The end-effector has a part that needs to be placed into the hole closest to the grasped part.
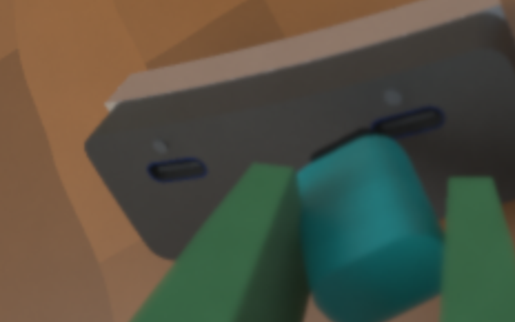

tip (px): [342, 147]
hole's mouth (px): [407, 123]
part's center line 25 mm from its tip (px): [384, 277]
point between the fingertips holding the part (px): [377, 232]
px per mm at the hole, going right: 8.6
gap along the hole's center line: 3.9 mm
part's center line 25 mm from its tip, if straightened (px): [297, 298]
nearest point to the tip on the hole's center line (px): [404, 142]
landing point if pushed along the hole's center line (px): [347, 128]
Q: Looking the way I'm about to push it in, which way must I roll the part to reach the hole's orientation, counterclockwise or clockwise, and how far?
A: Clockwise, 6.6°.
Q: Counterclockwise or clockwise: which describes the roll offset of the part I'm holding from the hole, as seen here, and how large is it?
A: Counterclockwise, 6.6°.
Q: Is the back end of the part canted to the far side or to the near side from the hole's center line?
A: near side
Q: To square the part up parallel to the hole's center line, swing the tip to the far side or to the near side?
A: near side
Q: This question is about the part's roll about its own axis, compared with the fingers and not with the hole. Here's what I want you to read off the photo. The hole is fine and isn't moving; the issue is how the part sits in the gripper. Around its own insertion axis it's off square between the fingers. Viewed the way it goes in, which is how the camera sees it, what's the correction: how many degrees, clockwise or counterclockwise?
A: 28.3 degrees clockwise
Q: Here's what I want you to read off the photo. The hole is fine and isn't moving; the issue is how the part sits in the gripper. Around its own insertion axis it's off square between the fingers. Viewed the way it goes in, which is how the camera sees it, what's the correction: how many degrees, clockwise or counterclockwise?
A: 28.3 degrees clockwise
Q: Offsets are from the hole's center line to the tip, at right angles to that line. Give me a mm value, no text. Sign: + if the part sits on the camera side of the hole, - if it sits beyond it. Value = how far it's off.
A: -2.8
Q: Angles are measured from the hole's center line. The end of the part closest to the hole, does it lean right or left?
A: It leans left.
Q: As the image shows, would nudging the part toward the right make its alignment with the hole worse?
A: No
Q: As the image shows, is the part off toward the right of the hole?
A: No
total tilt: 18.7°
